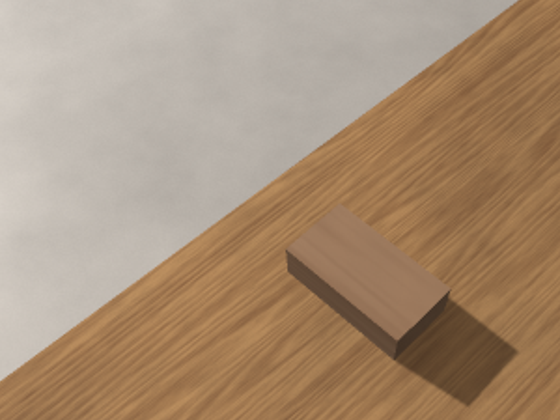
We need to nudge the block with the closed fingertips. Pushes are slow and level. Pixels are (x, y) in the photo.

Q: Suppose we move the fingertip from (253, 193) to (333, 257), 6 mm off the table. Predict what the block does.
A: It slides along with almost no turn.
